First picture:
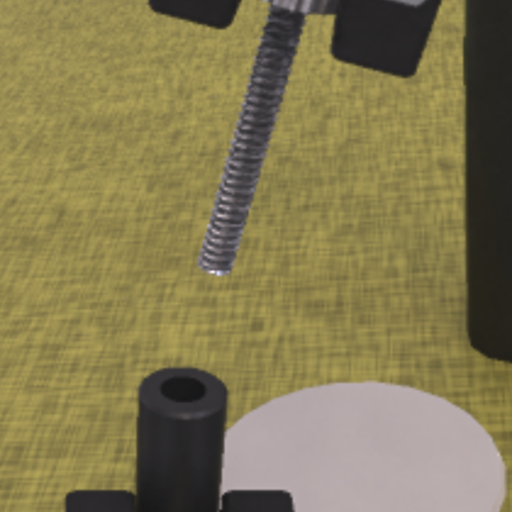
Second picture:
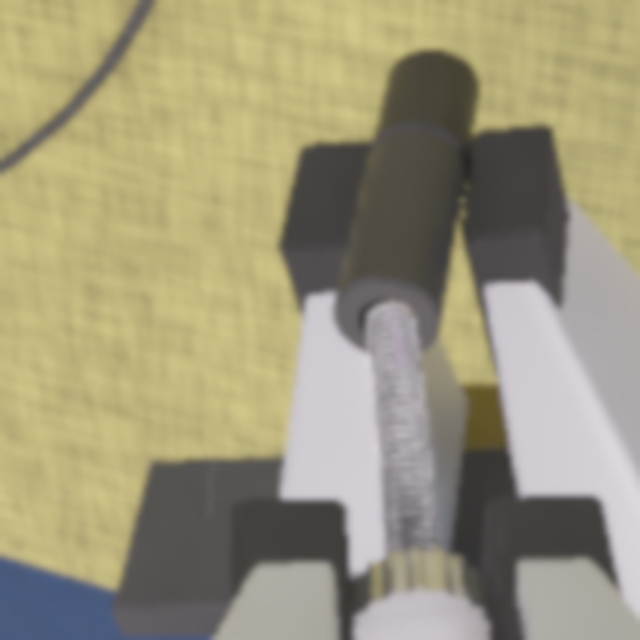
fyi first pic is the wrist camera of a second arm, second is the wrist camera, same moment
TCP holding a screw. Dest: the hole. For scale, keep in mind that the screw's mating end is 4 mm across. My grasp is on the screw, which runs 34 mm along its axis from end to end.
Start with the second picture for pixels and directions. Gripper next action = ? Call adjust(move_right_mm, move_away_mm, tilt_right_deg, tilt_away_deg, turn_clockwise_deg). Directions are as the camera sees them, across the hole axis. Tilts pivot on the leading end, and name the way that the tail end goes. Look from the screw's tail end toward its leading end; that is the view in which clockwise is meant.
adjust(-0.3, 9.5, -10, 4, 0)

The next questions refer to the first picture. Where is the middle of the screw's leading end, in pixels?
(213, 267)

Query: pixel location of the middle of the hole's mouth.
(183, 389)

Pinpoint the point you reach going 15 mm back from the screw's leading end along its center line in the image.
(250, 141)

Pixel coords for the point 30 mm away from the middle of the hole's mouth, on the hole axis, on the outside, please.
(197, 124)

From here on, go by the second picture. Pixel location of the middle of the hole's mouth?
(386, 321)

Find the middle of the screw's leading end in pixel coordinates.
(390, 319)

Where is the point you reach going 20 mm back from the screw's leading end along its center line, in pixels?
(406, 494)

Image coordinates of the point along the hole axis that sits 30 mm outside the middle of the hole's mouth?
(333, 579)

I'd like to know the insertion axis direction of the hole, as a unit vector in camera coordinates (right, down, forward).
[0.19, -0.64, 0.74]

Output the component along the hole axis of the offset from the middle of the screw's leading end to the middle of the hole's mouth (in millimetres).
10.0

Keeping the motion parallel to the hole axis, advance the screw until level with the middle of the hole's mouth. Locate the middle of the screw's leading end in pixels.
(406, 241)

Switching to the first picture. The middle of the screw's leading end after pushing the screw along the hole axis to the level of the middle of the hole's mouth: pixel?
(208, 345)
